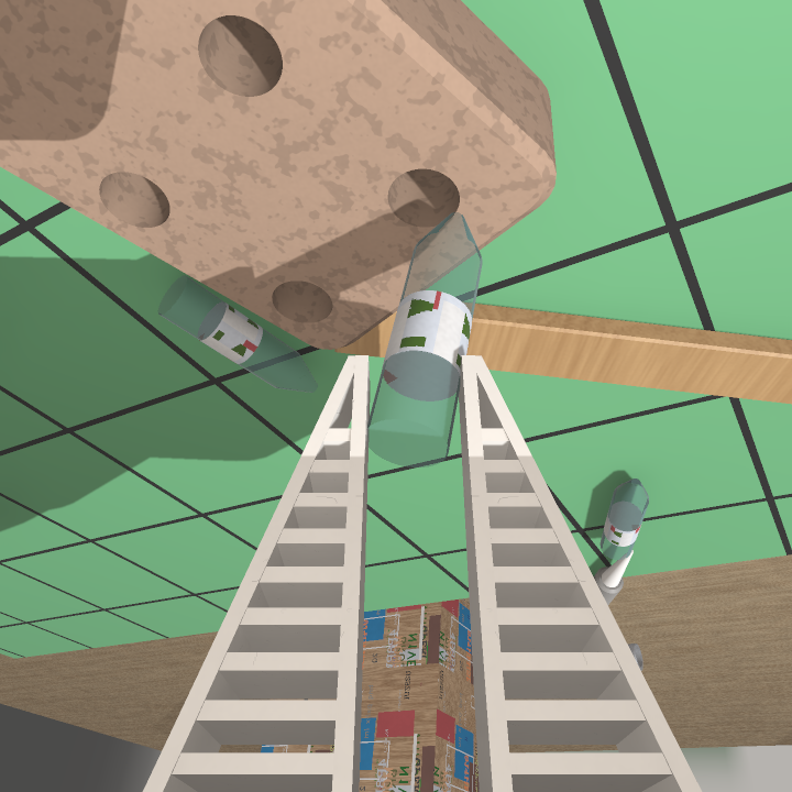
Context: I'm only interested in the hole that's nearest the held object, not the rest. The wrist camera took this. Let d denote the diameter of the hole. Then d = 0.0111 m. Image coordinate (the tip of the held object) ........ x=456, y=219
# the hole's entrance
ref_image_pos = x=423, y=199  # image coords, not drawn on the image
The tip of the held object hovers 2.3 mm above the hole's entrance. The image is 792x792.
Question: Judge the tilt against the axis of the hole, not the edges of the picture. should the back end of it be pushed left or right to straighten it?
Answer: right
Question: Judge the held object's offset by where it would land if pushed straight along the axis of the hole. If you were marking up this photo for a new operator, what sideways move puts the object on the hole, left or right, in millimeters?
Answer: Left, 5.2 mm
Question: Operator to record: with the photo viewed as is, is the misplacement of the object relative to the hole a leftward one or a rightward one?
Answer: Rightward
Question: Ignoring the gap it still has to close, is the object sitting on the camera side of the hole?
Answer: No
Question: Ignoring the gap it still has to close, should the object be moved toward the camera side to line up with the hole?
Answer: Yes
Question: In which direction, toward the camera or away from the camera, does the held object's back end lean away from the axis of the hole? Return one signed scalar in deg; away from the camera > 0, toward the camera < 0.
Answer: 0
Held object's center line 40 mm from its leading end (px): x=409, y=432
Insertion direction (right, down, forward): [0.08, -0.80, 0.59]
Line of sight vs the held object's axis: 40°
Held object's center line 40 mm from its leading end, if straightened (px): x=446, y=437
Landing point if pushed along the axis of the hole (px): x=456, y=209
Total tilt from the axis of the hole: 7°
